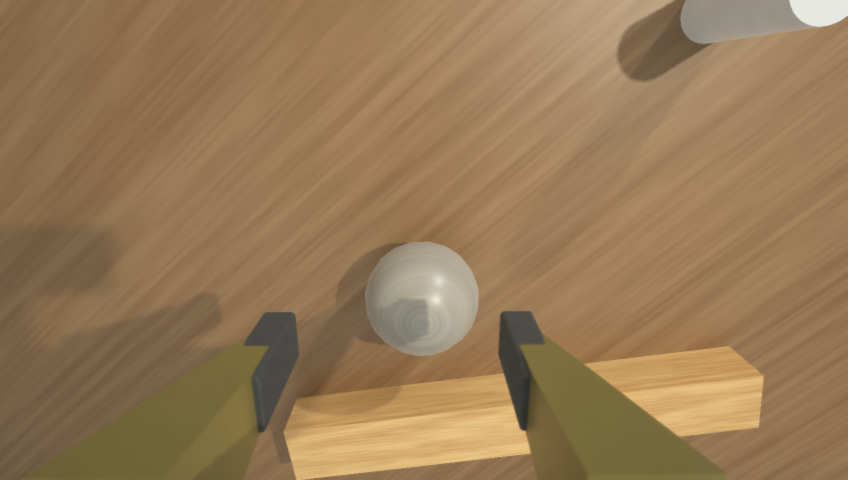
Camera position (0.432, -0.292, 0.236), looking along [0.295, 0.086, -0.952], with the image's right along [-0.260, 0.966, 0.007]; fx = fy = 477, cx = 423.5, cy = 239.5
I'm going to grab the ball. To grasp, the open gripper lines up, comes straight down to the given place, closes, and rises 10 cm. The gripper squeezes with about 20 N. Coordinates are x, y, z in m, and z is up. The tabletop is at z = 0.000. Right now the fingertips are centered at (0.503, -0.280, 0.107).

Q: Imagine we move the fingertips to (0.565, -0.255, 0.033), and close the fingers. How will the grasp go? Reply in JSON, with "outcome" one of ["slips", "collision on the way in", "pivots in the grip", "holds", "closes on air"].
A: {"outcome": "closes on air"}
